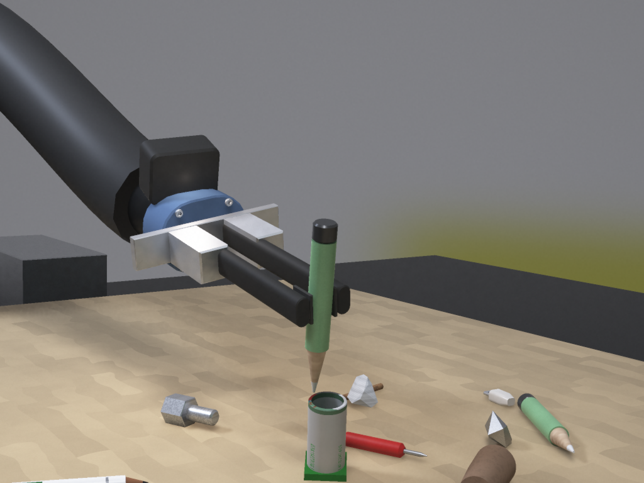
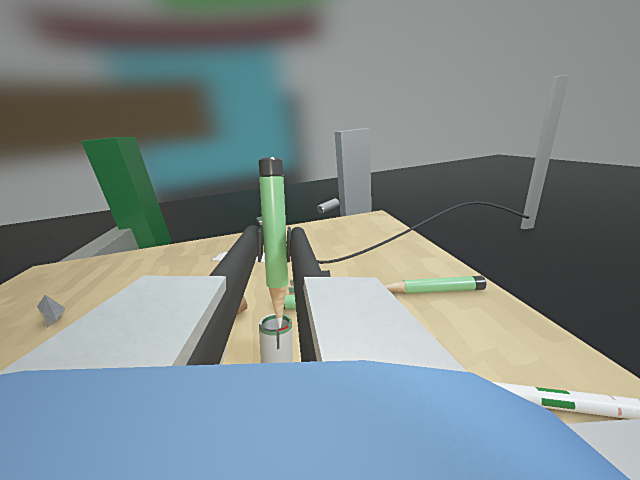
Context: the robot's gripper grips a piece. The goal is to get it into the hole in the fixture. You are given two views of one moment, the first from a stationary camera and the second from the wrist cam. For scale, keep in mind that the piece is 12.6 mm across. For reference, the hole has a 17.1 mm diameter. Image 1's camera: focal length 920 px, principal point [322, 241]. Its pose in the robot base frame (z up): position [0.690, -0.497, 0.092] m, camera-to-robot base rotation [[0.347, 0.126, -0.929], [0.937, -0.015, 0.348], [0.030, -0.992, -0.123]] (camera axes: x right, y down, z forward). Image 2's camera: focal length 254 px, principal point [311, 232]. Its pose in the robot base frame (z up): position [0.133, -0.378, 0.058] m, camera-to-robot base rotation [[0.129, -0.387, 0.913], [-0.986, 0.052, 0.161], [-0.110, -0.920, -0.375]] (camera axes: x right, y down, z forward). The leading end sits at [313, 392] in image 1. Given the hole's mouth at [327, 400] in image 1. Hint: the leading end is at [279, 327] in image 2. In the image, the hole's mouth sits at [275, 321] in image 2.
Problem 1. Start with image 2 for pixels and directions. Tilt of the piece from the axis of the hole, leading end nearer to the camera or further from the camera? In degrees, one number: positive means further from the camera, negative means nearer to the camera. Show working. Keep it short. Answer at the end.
If it were straight, the piece would be seen about 59° from end-on
It's seen about 60° from end-on
Its rear end leans 60 - 59 = 1° further from the camera, so its leading end points nearer to the camera
Final answer: -1

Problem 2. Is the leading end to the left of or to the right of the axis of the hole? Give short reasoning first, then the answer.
Leading end at [279, 327], hole at [275, 321]
Gap along the axis ≈ 1.6 mm
Pushed straight in, it lands at [279, 329]
Its miss has a component of 4.1 px to the right
Scale that way ≈ 1.68 px/mm
Offset = 4.1 / 1.68 = 2.4 mm
Final answer: right

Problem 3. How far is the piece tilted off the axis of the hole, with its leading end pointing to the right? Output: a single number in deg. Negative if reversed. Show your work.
Leading end at [279, 327]
50 mm back along its center line: [275, 243]
If it were straight, that would be at [277, 244]
The difference has a component of 2.2 px to the left
At about 1.83 px/mm, that's 2.2 / 1.83 = 1.2 mm
Its rear end leans asin(1.2 / 50) = 1° that way, so its leading end points to the right
Final answer: 1

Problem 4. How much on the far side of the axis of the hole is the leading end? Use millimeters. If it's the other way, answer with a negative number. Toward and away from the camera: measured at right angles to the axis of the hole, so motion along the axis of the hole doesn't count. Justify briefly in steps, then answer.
Image 2: leading end at [279, 327], hole at [275, 321]
Image 1: leading end at [313, 392], hole at [327, 400]
Let g be the gap along the axis, d the offset away from image 2's camera, and s the offset to the right in image 2
s ≈ 2.4 mm
In image 2 it looks -3.2 mm out along the axis: 0.86 g + 0.5 d = -3.2
In image 1 it looks 4.2 mm out along the axis: 0.87 g - 0.39 d - 0.3 s = 4.2
Solving: g = 1.6 mm, d = -9.1 mm
Final answer: -9.1
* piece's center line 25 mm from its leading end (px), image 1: [316, 349]
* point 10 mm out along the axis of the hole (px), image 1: [328, 383]
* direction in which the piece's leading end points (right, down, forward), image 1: [-0.06, 0.94, 0.35]
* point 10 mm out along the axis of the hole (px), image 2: [275, 306]
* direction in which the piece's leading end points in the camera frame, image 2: [0.03, 0.99, 0.17]
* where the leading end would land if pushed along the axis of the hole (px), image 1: [313, 394]

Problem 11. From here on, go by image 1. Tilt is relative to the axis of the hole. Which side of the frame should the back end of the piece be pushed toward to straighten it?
Left

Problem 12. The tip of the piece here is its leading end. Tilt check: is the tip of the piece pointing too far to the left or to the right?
left
